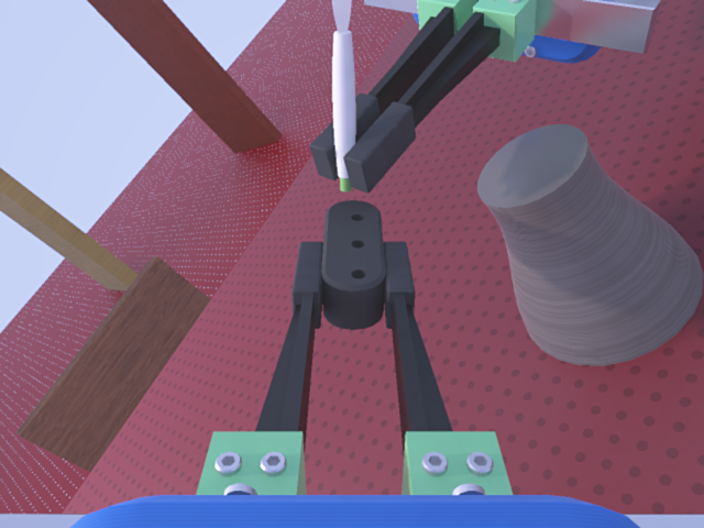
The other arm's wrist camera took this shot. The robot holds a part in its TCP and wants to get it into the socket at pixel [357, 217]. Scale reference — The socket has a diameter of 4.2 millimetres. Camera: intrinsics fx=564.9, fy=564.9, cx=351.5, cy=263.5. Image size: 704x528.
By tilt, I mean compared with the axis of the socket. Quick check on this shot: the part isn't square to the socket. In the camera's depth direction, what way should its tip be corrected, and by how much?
Away from the camera, 3°

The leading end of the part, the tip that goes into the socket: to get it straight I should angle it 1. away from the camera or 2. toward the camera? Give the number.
1

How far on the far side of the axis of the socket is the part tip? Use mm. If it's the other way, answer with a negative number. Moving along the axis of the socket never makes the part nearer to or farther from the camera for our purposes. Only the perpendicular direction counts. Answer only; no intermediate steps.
+6

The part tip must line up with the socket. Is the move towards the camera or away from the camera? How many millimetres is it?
Towards, 6 mm

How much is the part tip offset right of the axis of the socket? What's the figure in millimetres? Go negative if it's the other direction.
-4

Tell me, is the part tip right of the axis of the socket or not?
No
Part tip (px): [346, 189]
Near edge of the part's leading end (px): [346, 192]
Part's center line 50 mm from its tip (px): [342, 28]
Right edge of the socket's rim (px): [364, 217]
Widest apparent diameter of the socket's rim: 13 px
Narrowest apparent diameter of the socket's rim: 7 px
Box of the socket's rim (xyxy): [351, 214, 364, 221]
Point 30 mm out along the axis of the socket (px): [358, 131]
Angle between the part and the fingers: 69°
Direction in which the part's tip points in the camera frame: [0.01, 0.83, 0.56]
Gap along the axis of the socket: 7 mm
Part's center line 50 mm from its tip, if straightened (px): [345, 30]
